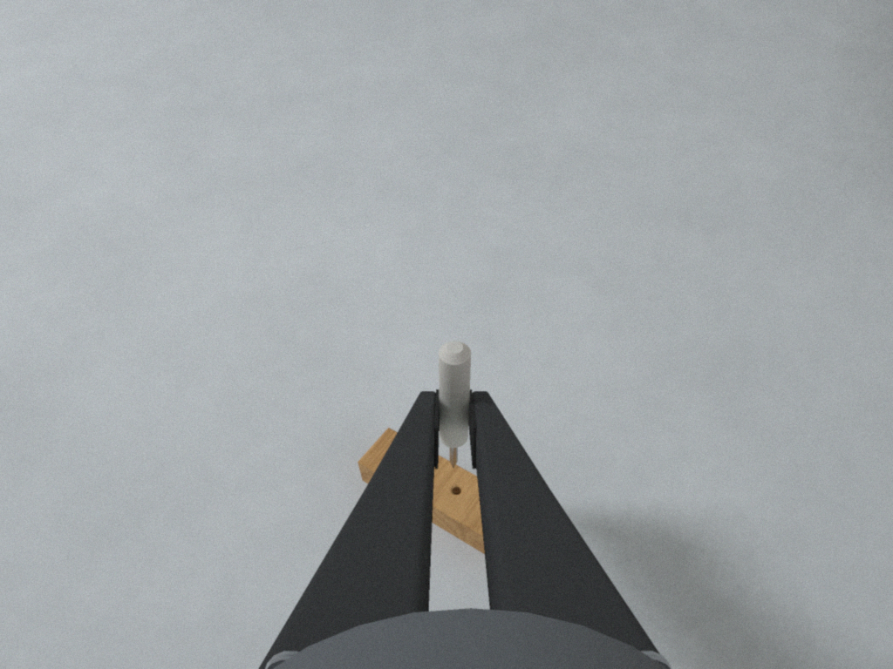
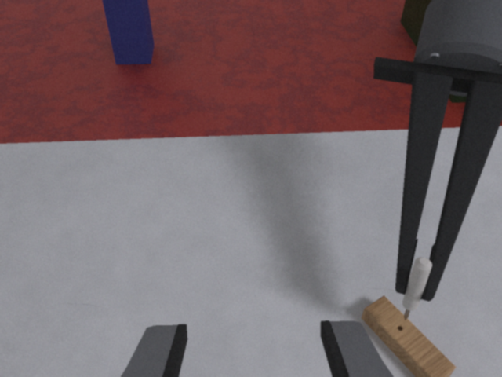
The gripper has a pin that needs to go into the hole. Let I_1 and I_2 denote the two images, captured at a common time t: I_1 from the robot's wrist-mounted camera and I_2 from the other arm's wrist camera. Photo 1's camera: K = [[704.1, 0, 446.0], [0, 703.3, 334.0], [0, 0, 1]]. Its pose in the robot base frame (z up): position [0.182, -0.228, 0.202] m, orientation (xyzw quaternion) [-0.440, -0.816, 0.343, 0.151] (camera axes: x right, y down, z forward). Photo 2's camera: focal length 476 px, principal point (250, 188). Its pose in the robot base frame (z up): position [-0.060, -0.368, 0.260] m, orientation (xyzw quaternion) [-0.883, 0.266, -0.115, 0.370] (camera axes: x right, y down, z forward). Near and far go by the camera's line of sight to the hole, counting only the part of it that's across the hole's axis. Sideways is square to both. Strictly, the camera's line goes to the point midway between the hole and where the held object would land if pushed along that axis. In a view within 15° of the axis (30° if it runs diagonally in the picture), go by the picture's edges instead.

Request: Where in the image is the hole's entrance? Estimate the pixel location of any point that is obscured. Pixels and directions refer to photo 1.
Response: (456, 489)

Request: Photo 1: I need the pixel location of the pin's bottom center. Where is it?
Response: (453, 467)

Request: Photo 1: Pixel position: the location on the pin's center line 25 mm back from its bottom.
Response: (454, 416)

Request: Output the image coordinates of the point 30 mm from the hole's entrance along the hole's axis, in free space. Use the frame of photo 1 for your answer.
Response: (451, 432)

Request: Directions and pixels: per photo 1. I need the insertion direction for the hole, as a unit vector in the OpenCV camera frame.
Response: [0.06, 0.69, 0.72]

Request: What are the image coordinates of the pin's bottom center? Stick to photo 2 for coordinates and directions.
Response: (404, 320)

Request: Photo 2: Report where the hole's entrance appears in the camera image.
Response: (400, 327)

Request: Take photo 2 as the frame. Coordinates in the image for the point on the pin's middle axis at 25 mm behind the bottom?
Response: (413, 294)

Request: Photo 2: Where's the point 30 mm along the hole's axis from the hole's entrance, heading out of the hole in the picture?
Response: (412, 298)

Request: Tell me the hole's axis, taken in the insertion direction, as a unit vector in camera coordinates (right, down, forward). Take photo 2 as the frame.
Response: [-0.01, 0.71, 0.70]

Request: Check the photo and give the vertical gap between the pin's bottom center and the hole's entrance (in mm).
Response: 10.6

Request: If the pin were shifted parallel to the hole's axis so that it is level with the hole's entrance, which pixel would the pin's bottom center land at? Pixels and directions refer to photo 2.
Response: (400, 329)

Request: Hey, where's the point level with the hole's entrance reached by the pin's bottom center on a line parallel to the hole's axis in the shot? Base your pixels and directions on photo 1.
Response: (455, 486)

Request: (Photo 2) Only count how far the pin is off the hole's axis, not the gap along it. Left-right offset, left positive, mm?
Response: -0.7 mm

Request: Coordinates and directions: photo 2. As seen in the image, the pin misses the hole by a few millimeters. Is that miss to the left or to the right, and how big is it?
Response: To the right, 0.7 mm

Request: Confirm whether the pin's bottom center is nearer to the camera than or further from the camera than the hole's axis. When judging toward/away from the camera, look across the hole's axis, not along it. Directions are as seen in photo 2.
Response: Nearer

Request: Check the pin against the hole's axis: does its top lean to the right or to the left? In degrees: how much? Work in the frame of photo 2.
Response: 3.1° left

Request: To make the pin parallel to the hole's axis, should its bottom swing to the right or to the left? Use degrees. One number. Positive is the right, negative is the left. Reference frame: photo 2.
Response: -3.1
